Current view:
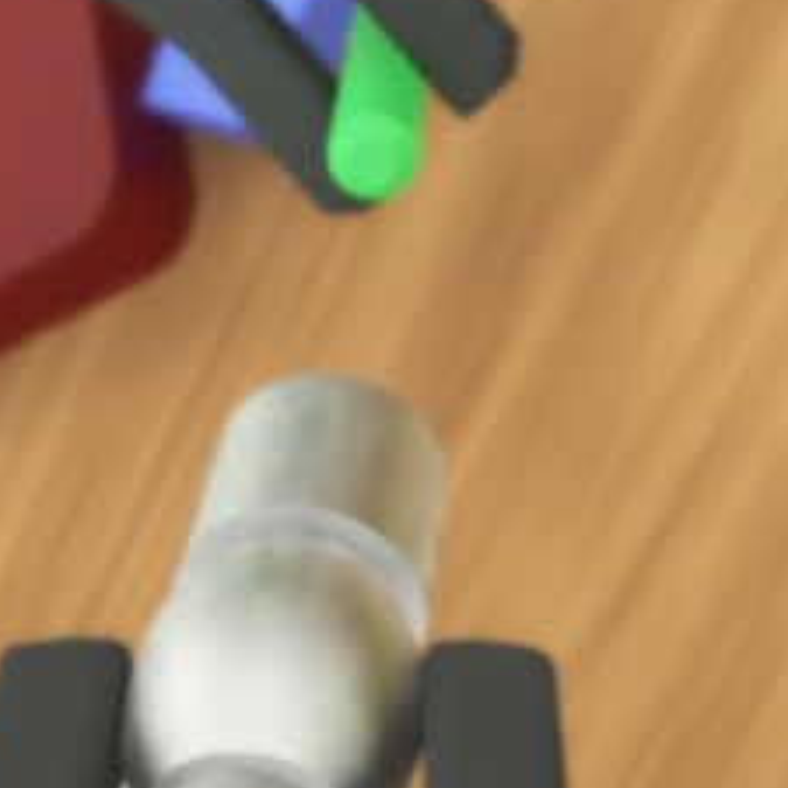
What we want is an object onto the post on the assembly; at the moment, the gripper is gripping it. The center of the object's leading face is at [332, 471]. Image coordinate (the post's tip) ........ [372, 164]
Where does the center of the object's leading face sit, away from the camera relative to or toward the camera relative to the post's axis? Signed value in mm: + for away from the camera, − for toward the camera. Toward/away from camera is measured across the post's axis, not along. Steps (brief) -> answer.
Leading end at [332, 471], post at [372, 164]
Gap along the axis ≈ 26.2 mm
Pushed straight on, it lands at [359, 280]
Its miss has a component of 116.8 px away from the camera
Scale that way ≈ 13.08 px/mm
Offset = 116.8 / 13.08 = 8.9 mm
Answer: 8.9

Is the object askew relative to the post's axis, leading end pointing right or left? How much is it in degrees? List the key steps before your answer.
Leading end at [332, 471]
20 mm back along its center line: [284, 674]
If it were straight, that would be at [303, 670]
The difference has a component of 17.6 px left
At about 19.24 px/mm, that's 17.6 / 19.24 = 0.9 mm
Its rear end leans asin(0.9 / 20) = 3° that way, so its leading end points right
Answer: right, 3°

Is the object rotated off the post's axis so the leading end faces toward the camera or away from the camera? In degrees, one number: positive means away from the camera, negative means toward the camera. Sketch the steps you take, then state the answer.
If it were straight, the object would be seen about 32° from end-on
It's seen about 33° from end-on
Its rear end leans 33 - 32 = 1° away from the camera, so its leading end points toward the camera
Answer: -1

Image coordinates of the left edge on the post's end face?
[347, 160]

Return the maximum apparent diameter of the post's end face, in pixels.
50 px

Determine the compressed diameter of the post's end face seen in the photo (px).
46 px
